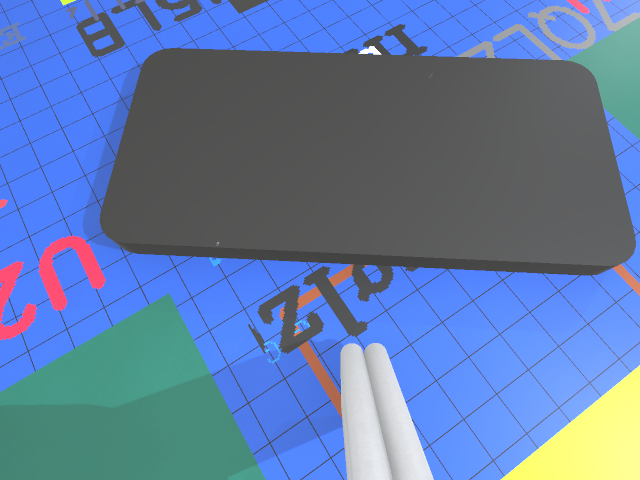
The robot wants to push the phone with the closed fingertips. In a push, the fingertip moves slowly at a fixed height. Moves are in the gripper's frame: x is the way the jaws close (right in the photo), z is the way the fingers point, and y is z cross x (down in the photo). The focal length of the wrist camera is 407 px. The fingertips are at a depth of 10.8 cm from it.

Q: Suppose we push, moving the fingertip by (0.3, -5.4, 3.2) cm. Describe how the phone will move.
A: It slides along with almost no turn.
